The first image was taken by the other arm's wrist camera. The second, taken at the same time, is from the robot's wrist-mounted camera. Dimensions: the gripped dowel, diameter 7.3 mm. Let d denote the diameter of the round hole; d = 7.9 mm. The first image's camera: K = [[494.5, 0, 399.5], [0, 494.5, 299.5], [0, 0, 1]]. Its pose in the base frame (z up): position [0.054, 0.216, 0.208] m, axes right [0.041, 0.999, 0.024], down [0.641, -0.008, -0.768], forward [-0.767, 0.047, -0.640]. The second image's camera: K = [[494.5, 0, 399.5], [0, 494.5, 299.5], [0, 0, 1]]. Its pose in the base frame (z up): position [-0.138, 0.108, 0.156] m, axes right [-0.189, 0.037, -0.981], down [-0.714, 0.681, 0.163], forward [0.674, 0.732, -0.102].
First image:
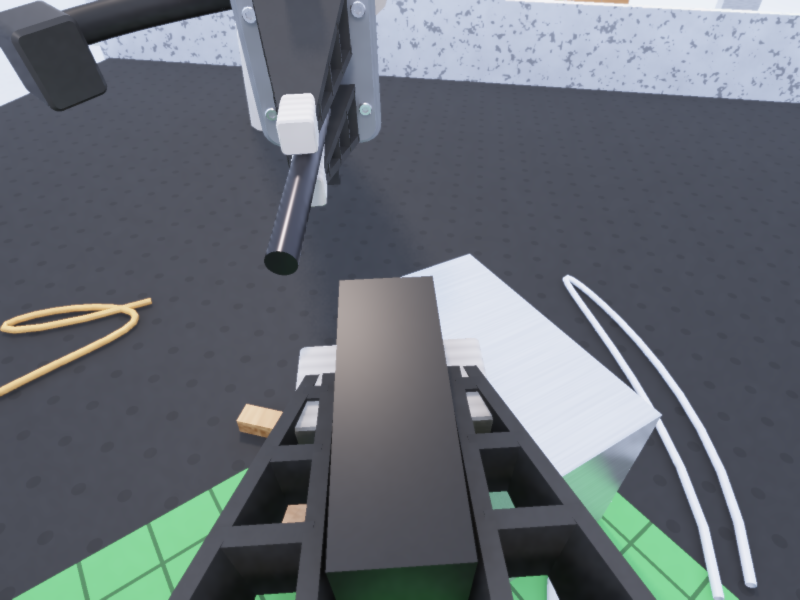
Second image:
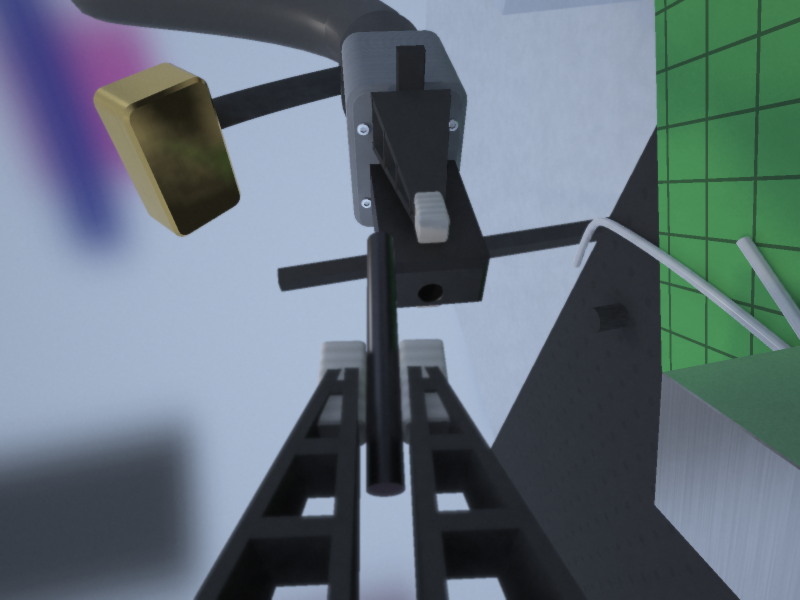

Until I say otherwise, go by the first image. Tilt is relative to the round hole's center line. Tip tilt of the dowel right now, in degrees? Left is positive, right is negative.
+3°
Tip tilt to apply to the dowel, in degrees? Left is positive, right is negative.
-3°
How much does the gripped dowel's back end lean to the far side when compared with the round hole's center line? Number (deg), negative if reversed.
-5
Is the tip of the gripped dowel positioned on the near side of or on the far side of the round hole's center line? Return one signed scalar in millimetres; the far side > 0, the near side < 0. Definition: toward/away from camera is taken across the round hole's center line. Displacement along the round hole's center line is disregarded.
-12.3
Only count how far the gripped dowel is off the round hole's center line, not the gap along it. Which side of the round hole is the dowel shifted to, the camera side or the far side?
The camera side, 12.3 mm.
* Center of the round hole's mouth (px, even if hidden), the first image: (396, 317)
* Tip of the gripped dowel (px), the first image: (281, 263)
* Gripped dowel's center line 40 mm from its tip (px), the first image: (306, 160)
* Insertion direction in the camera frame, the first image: [0.06, 0.70, -0.72]
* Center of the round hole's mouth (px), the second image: (430, 293)
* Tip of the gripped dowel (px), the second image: (380, 241)
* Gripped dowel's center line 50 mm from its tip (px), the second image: (383, 408)
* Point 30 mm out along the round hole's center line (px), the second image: (448, 370)
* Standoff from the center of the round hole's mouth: 3.0 mm
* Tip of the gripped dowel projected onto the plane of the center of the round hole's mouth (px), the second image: (379, 234)
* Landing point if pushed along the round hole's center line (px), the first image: (279, 272)
